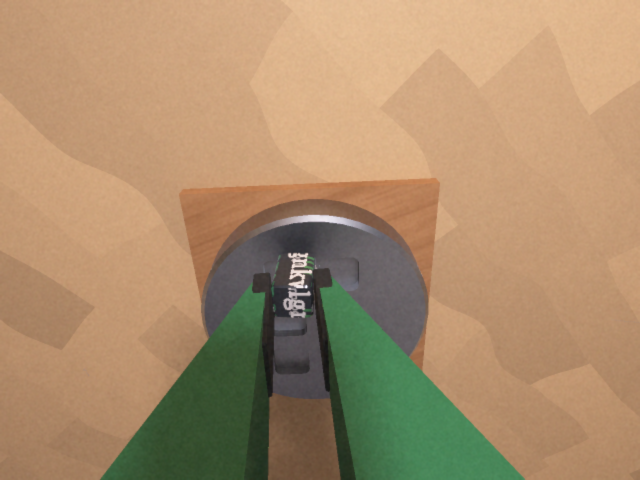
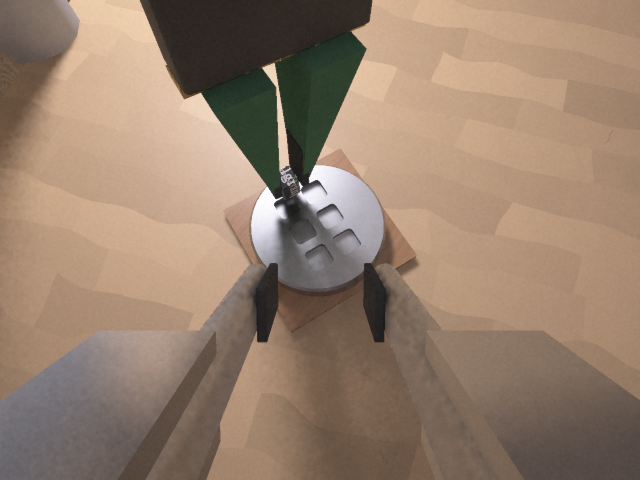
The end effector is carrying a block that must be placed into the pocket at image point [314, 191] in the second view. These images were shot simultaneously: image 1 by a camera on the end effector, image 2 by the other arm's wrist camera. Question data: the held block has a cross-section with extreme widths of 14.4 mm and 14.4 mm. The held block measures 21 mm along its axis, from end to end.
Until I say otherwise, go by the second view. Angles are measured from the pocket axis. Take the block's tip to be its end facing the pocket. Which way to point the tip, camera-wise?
Toward the camera.
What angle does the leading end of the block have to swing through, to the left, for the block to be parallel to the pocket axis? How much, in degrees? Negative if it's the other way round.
2.2
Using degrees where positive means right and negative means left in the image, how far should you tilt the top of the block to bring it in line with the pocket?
2.2°
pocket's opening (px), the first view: (339, 275)
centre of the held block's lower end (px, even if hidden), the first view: (298, 268)
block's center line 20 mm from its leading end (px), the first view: (292, 301)
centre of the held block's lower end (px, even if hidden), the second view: (288, 188)
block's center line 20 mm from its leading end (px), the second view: (285, 178)
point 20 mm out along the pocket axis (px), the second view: (313, 179)
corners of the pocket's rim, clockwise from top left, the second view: (299, 188), (317, 178), (329, 195), (310, 205)
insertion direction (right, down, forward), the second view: [0.01, 0.34, 0.94]
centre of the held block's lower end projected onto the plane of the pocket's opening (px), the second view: (289, 193)
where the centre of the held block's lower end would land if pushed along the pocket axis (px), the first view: (298, 258)
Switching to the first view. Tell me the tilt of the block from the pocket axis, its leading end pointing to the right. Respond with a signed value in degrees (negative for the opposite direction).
4.2
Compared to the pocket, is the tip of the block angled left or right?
Right.
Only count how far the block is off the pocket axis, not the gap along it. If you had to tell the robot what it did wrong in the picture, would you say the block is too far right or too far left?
I'd say it's too far left.
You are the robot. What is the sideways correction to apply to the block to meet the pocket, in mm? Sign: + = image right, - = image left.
+16 mm
